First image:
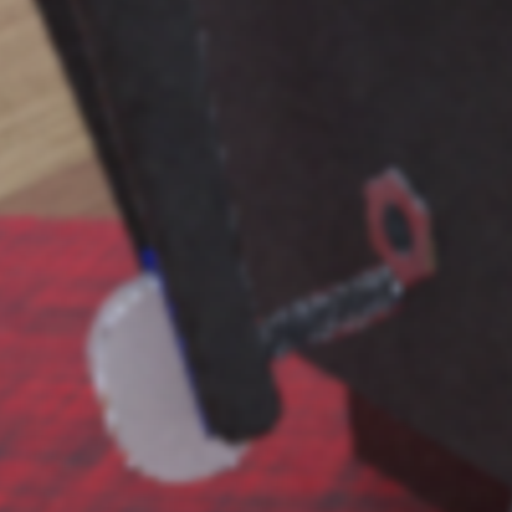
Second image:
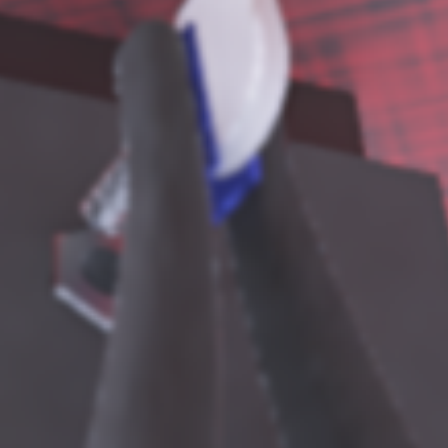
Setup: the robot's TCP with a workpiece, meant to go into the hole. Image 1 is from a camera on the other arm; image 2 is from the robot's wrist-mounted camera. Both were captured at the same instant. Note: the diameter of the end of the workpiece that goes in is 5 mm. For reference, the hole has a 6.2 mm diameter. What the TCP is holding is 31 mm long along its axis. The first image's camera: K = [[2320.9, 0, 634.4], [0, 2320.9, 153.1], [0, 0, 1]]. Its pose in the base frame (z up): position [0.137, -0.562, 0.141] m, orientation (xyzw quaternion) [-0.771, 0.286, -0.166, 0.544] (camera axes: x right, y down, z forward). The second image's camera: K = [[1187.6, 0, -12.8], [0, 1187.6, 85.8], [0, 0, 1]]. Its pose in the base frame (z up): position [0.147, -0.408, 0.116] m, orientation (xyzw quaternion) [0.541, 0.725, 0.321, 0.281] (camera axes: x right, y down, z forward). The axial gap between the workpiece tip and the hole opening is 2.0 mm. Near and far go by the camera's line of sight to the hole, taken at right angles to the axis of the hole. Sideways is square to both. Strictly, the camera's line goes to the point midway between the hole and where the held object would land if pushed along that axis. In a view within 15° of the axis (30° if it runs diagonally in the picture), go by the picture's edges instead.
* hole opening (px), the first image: (397, 229)
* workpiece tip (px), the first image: (392, 287)
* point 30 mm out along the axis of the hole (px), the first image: (133, 316)
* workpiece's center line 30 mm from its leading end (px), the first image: (118, 403)
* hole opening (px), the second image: (107, 271)
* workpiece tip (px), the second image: (102, 215)
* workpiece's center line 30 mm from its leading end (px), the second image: (257, 20)
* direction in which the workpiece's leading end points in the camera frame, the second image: [-0.42, 0.67, 0.61]
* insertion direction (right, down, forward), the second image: [-0.26, 0.60, 0.75]
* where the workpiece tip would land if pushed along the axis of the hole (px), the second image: (96, 225)
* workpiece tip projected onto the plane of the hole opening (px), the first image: (408, 282)
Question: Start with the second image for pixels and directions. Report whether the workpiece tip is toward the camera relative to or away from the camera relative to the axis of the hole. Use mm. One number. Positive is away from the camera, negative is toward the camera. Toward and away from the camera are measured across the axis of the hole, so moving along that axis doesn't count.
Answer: 4.3
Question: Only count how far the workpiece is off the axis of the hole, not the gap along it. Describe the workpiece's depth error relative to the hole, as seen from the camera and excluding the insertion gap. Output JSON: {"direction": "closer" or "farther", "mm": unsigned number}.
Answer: {"direction": "farther", "mm": 4.3}
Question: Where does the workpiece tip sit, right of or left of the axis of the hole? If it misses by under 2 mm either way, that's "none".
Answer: left
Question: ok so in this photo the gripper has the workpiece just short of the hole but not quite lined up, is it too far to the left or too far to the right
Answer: too far to the left
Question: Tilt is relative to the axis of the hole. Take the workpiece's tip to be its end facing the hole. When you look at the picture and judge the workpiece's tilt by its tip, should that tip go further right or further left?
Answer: The tip should go further right.
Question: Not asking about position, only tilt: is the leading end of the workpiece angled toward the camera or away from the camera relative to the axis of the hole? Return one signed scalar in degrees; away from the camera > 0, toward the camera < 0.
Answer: -12.1
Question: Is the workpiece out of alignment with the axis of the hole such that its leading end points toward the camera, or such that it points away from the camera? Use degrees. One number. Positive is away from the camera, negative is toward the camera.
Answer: -12.1
